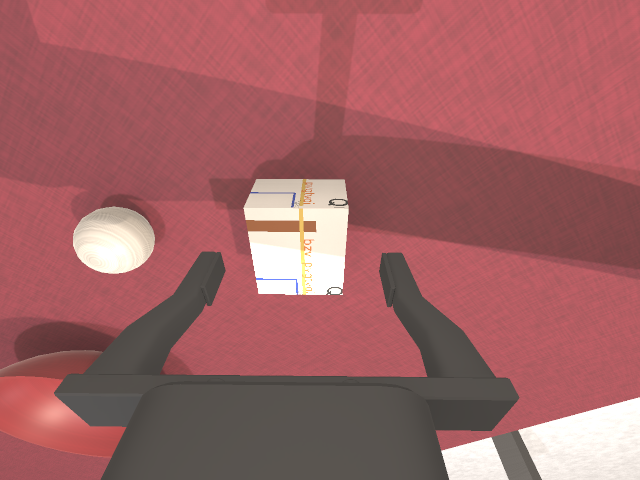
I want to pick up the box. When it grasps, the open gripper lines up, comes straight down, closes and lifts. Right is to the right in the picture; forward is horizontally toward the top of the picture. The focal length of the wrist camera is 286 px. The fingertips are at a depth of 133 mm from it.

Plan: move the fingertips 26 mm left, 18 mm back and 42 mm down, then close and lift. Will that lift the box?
No.
